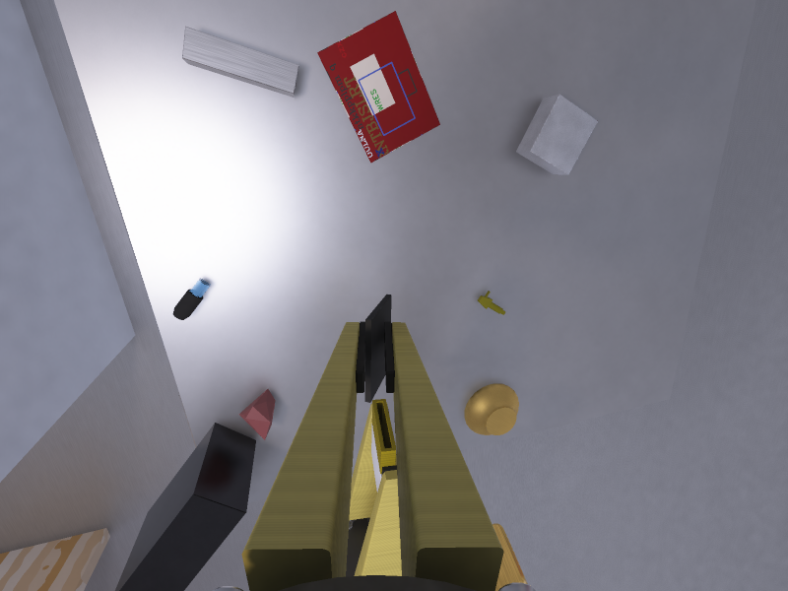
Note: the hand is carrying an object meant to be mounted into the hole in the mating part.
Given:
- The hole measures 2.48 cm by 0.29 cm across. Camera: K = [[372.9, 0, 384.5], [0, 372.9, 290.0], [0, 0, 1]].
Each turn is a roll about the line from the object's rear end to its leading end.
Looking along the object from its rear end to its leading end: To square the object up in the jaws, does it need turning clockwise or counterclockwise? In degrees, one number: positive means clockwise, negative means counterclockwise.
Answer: -17.8

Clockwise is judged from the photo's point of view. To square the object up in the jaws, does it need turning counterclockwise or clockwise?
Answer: Counterclockwise

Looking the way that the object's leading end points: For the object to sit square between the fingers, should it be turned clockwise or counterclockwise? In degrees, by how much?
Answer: 17.8 deg counterclockwise
